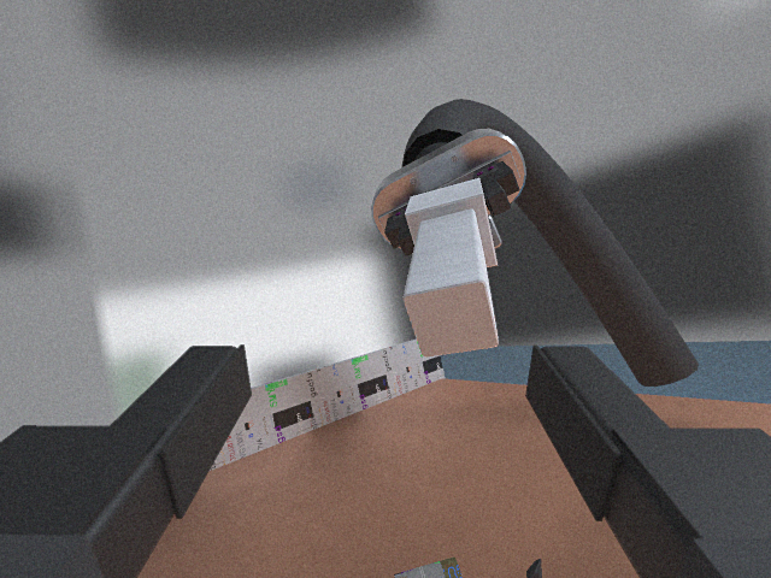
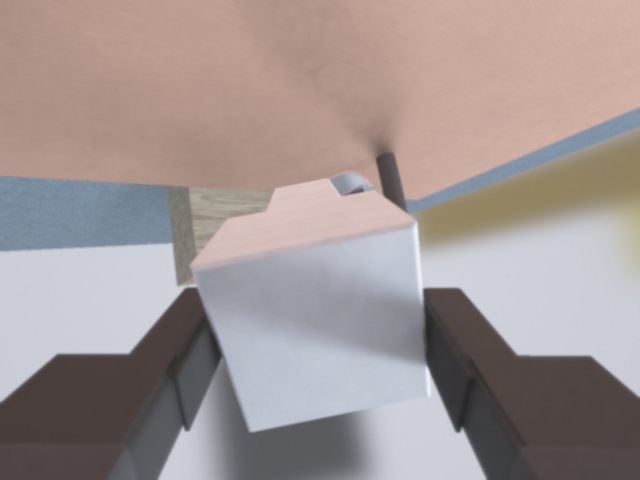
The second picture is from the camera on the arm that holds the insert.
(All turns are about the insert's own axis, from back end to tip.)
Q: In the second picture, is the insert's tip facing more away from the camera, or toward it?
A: away
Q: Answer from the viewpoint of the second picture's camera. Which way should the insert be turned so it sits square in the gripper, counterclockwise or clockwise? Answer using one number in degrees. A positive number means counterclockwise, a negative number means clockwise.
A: -10.4
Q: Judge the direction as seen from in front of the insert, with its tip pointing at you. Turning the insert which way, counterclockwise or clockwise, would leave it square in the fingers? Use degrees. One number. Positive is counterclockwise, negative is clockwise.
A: 10.4
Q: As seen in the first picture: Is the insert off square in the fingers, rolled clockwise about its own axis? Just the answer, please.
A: yes
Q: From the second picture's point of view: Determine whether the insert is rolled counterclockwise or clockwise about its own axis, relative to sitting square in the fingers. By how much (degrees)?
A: counterclockwise, 10.4°
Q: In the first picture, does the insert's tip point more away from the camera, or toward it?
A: toward
